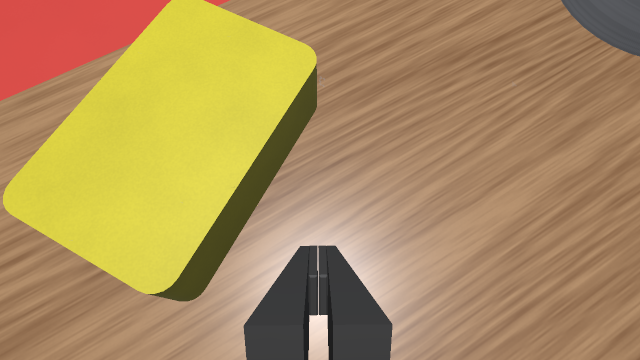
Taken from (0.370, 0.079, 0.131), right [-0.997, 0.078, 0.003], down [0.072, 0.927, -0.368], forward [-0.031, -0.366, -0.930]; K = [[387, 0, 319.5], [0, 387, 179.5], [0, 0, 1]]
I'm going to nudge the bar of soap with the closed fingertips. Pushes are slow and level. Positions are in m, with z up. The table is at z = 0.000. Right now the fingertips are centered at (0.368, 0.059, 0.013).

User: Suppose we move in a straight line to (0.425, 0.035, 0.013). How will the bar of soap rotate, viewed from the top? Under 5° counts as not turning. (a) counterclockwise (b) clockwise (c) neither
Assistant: b
